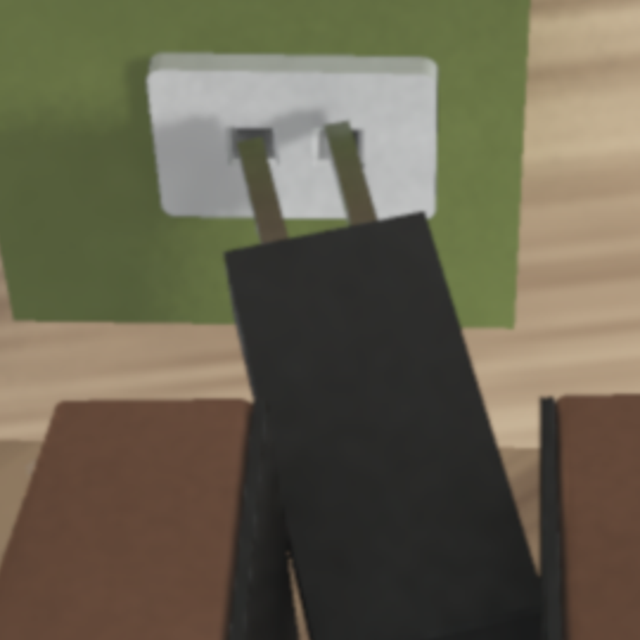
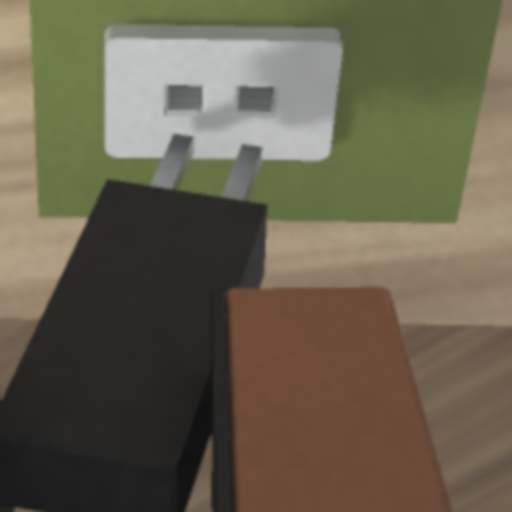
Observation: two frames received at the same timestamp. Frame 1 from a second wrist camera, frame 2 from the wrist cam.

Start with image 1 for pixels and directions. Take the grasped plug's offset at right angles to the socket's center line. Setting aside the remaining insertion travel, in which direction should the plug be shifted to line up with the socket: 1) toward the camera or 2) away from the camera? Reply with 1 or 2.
2
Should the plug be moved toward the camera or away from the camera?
away from the camera
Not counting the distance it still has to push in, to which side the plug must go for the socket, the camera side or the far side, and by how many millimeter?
To the far side, 2.6 mm.
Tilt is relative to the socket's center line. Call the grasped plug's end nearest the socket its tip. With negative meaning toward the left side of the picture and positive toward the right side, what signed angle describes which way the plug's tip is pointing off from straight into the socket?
-16°
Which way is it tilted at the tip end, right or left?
left
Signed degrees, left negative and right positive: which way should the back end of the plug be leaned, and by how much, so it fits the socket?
-16°
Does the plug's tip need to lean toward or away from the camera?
It needs to lean away from the camera.
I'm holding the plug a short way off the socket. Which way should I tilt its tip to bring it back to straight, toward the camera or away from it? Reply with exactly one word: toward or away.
away
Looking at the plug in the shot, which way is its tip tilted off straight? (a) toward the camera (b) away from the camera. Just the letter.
a
